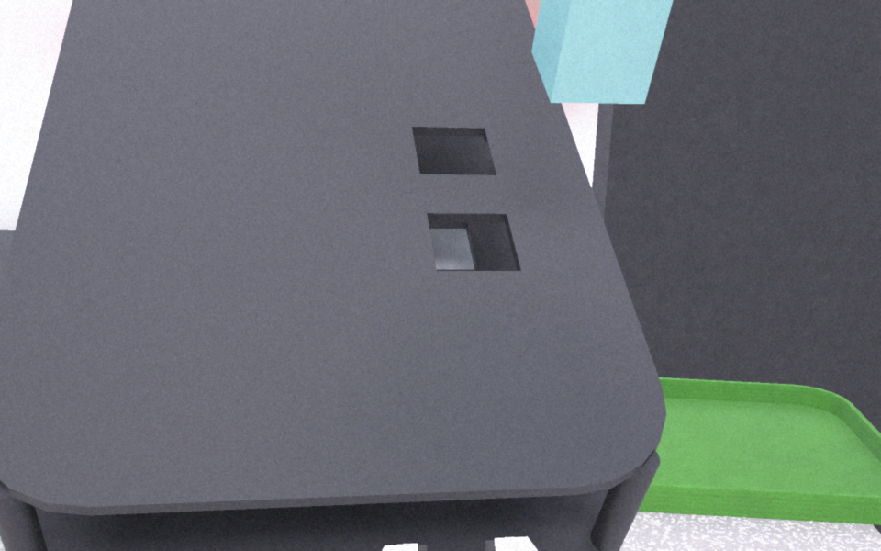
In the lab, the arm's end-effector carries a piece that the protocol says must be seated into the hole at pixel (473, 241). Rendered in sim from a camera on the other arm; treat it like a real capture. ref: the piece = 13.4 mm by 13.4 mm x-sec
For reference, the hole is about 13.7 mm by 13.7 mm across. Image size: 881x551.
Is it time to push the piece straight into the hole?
No. Move the piece 1.1 cm to the left and 0.3 cm toward the viewer. Then push it straight in.
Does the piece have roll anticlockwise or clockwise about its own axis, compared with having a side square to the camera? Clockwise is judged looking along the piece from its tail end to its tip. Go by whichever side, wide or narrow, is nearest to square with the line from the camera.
anticlockwise
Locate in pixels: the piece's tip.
[586, 77]
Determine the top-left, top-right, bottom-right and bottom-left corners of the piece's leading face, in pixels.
[531, 51], [619, 53], [644, 103], [550, 102]
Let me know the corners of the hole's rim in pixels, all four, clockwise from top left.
[426, 213], [506, 213], [521, 270], [436, 271]
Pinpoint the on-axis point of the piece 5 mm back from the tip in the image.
[593, 45]
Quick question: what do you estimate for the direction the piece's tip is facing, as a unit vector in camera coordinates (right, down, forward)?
[-0.10, 0.74, 0.67]
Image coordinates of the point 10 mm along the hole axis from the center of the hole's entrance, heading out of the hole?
[482, 194]
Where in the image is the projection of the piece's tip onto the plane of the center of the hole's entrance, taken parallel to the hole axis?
[542, 244]
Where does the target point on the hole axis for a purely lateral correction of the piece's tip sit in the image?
[506, 71]
